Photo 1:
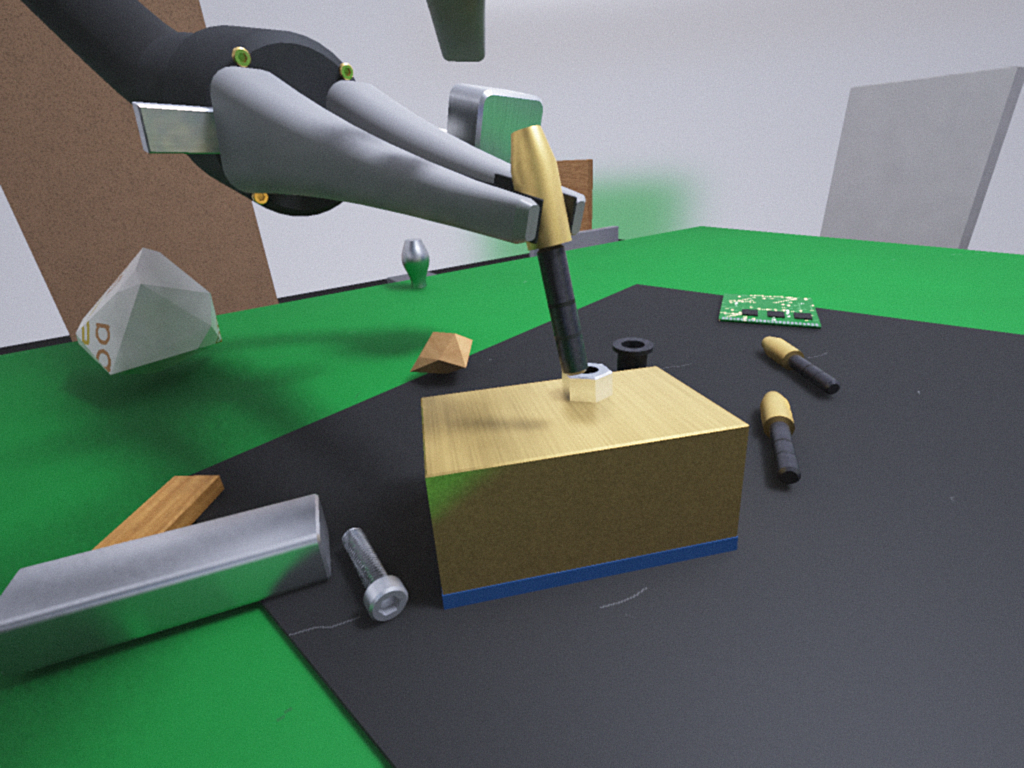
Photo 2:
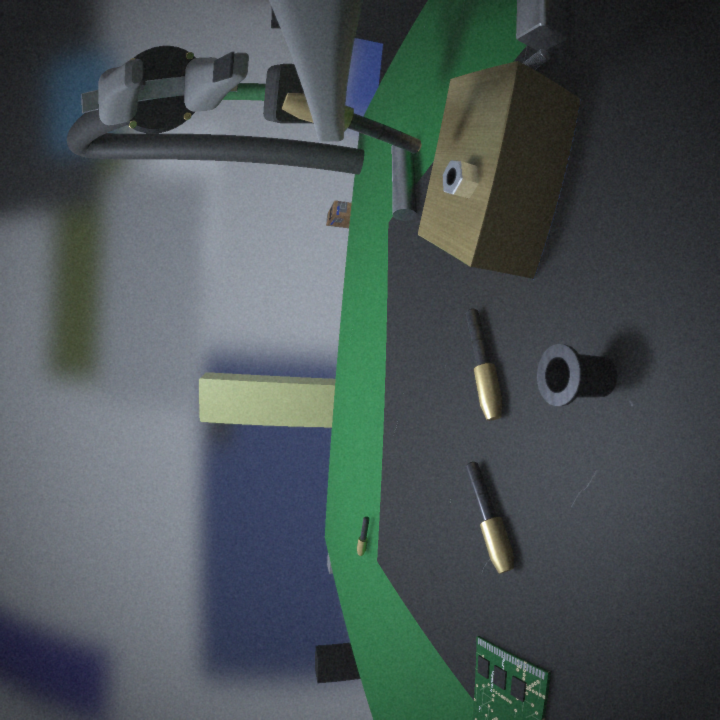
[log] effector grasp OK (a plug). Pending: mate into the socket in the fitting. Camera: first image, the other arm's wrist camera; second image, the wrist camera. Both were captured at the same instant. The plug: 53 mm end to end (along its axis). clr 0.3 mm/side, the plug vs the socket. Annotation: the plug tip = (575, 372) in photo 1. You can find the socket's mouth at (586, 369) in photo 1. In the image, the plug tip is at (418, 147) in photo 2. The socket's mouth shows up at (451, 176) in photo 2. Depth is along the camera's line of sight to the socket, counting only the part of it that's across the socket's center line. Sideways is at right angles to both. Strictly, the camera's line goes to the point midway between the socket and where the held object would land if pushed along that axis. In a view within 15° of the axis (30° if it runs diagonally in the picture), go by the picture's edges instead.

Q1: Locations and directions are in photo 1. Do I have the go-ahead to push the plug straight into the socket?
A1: Not yet. Swing the plug's tail end 10 degrees right, pivoting on its tip. Move the plug 0.28 cm right and 2.09 cm away from the camera. Then slide it straight in.
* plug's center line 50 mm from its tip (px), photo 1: (529, 148)
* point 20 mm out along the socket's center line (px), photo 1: (585, 299)
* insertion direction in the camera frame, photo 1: [0.07, 0.93, 0.35]
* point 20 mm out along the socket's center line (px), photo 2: (399, 163)
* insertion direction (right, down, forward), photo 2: [0.95, 0.01, 0.30]
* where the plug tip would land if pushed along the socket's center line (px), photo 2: (433, 151)
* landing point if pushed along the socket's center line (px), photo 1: (576, 398)
